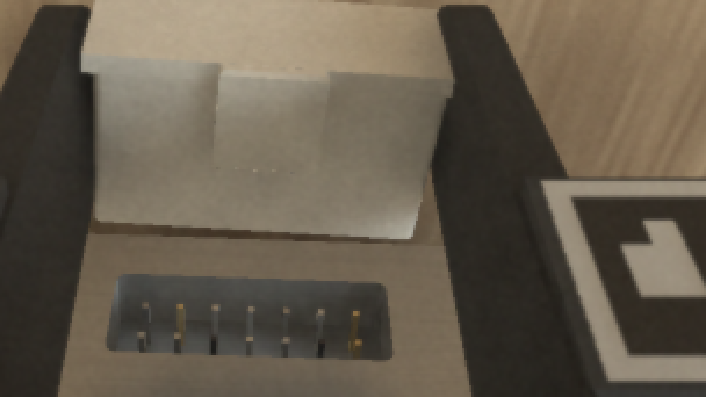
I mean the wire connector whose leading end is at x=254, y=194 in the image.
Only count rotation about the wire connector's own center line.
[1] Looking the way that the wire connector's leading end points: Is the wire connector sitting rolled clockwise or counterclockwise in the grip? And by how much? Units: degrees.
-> 0°
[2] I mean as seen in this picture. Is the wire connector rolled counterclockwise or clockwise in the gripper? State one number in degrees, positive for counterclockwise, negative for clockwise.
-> 0
